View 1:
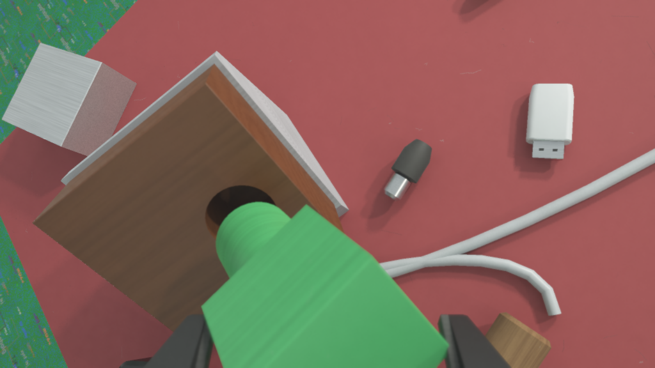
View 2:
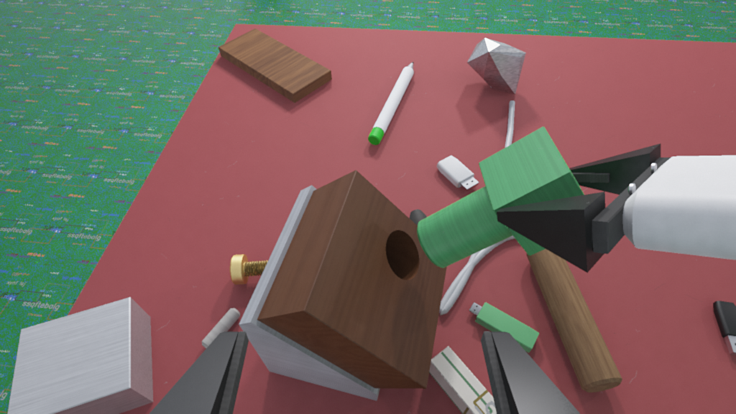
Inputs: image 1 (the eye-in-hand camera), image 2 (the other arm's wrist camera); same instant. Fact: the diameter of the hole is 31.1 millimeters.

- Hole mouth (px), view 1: (242, 218)
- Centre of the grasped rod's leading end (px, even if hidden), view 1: (253, 237)
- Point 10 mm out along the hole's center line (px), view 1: (241, 229)
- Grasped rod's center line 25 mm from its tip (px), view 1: (273, 263)
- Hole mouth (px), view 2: (403, 254)
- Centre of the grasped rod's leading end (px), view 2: (429, 245)
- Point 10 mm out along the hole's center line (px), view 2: (415, 251)
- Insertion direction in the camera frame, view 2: [-0.70, 0.28, 0.66]
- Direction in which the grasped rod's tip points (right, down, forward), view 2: [-0.78, 0.46, 0.42]
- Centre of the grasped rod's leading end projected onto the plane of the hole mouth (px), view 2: (407, 251)
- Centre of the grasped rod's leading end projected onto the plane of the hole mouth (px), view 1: (253, 216)
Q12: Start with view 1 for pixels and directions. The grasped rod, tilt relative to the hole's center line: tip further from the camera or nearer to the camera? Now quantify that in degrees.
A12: 9° further
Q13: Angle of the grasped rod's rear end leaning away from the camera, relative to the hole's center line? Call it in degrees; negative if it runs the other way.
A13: -9
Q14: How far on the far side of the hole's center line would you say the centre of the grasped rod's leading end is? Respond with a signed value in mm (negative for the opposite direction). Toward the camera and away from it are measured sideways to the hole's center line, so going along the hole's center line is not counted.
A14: -1
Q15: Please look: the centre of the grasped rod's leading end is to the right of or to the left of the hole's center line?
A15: Right
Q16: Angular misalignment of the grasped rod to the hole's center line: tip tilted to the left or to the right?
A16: Left
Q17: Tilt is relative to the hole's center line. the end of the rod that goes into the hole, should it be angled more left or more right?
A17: right
